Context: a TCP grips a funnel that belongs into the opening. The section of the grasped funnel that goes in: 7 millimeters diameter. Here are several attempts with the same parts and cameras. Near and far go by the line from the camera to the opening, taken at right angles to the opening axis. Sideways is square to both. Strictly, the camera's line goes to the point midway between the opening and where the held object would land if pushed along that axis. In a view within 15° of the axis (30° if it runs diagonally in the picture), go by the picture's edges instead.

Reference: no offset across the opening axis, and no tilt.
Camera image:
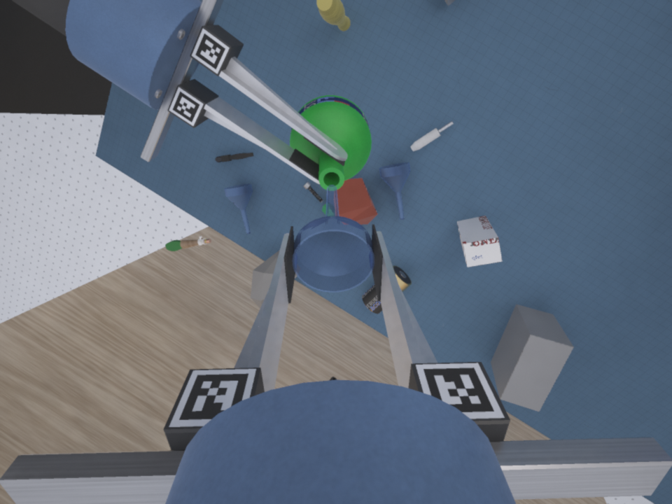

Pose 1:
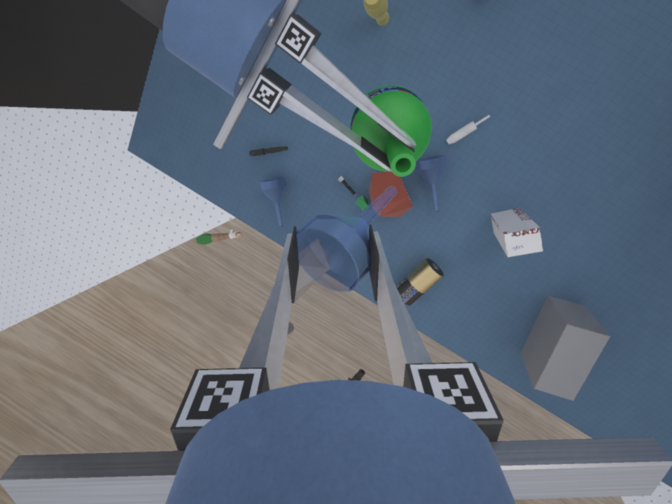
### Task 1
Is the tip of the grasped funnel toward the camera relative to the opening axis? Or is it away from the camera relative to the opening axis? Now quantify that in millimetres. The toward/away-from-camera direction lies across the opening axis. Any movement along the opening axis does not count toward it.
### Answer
Toward, 4.4 mm
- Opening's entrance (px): (403, 165)
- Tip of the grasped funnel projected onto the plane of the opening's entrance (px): (385, 165)
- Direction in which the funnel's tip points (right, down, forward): [0.55, -0.58, 0.60]

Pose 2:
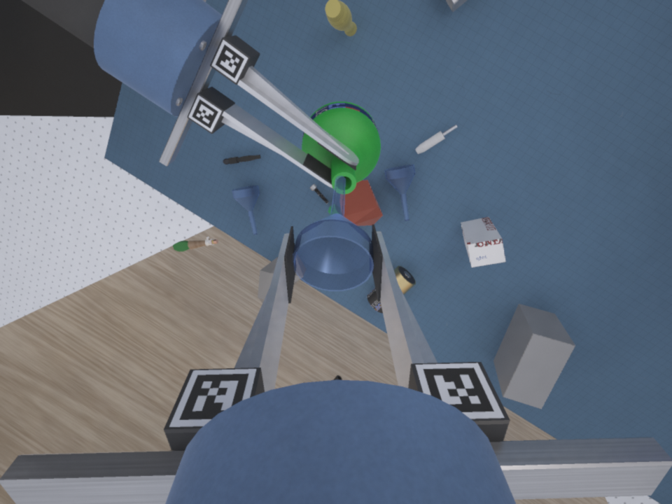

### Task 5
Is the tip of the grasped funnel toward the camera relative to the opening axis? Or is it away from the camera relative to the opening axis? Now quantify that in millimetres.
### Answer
Toward, 12.2 mm
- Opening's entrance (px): (344, 183)
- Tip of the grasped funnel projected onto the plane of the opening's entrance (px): (339, 165)
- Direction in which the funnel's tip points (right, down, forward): [0.06, -0.71, 0.70]
